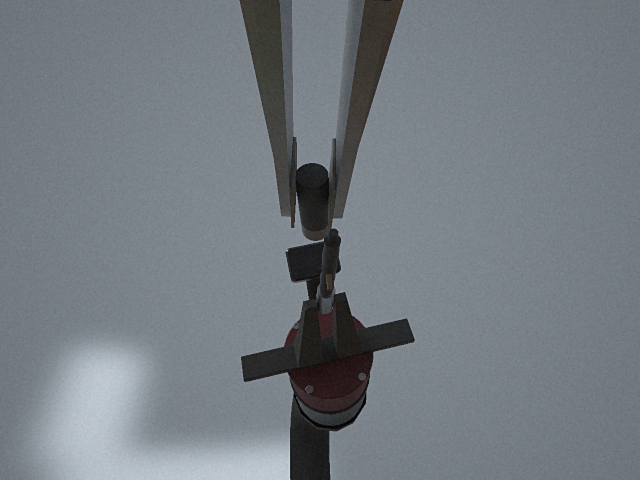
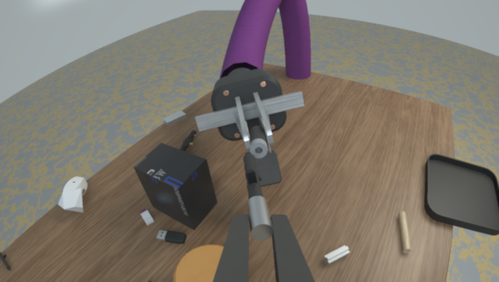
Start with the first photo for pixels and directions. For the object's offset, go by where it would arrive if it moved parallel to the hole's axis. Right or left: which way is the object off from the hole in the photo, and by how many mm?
Right, 6.4 mm

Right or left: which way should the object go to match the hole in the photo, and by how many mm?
Left, 6.4 mm

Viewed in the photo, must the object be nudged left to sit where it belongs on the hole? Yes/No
Yes

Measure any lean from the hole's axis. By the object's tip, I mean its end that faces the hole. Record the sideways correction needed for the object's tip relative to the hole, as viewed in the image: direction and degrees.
Left, 5°

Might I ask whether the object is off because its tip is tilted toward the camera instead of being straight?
No

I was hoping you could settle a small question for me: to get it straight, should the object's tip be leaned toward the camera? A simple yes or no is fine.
Yes

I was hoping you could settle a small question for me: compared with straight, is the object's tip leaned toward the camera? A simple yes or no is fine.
No
